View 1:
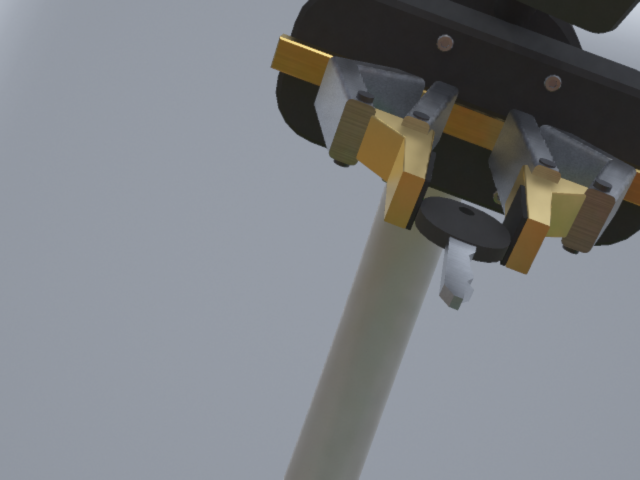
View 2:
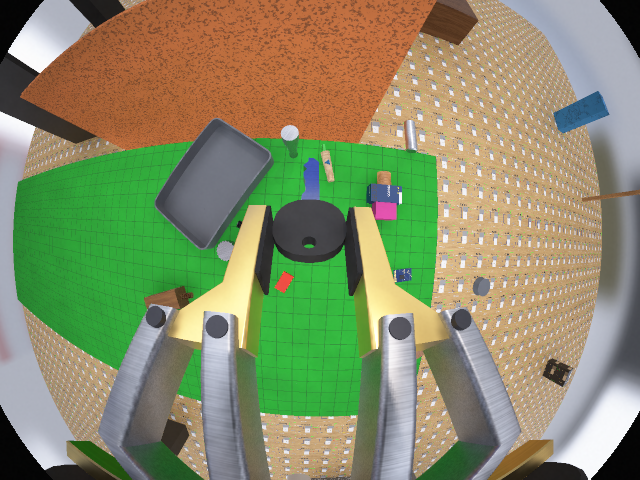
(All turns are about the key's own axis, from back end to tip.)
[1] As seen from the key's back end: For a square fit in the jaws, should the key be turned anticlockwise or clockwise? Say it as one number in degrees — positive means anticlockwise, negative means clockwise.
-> -1
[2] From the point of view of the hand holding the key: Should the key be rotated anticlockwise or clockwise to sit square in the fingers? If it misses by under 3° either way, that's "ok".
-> ok
